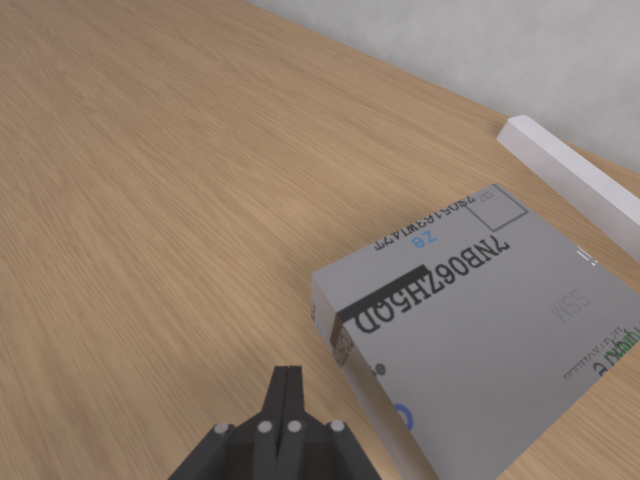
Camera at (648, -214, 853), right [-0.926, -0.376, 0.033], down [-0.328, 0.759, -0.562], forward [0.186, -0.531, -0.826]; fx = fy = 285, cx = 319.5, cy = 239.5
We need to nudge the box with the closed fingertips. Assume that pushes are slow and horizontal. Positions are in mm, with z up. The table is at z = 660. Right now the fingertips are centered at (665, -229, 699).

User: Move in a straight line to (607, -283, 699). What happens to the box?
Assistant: It slides along with almost no turn.

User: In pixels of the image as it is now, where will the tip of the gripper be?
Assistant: (427, 326)

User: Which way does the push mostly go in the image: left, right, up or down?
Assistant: right

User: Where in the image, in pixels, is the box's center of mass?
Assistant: (456, 316)
